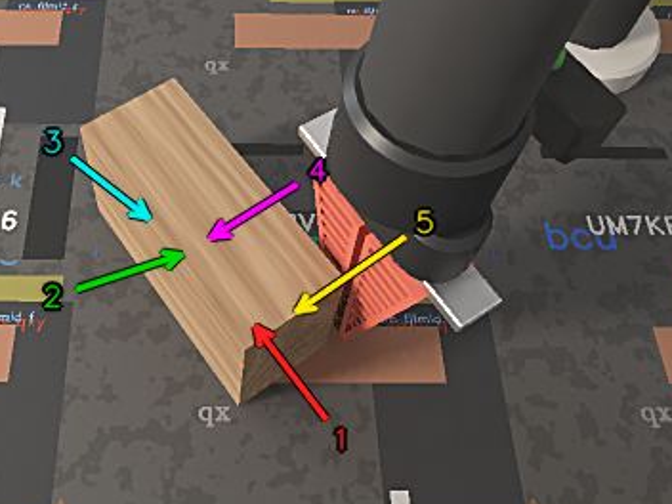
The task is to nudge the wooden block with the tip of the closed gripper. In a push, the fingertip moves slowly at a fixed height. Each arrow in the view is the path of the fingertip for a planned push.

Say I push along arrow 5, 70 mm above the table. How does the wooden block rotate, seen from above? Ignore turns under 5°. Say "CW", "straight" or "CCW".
CW
